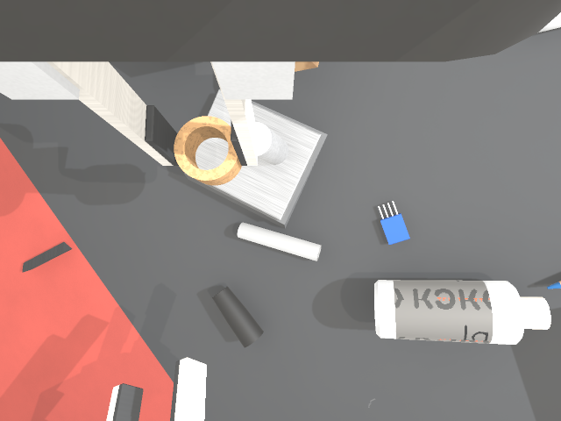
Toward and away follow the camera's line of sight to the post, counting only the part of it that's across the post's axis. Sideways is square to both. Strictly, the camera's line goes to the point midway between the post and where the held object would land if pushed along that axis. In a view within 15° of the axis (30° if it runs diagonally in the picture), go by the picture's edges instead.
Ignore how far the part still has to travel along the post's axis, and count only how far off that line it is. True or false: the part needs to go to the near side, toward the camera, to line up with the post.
True

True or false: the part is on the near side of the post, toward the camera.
False

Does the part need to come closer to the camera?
Yes.

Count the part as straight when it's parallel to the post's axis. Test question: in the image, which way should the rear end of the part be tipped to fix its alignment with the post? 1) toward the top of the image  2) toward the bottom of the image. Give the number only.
2

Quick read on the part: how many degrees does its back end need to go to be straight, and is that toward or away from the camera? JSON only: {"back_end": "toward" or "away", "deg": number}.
{"back_end": "away", "deg": 10.0}

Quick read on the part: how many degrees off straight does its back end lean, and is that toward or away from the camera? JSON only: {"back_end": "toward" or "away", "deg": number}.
{"back_end": "toward", "deg": 10.0}

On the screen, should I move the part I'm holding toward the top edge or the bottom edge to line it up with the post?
top

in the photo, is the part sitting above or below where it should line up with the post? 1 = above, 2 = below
2

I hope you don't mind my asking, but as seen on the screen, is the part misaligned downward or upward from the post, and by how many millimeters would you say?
Downward, 13.5 mm
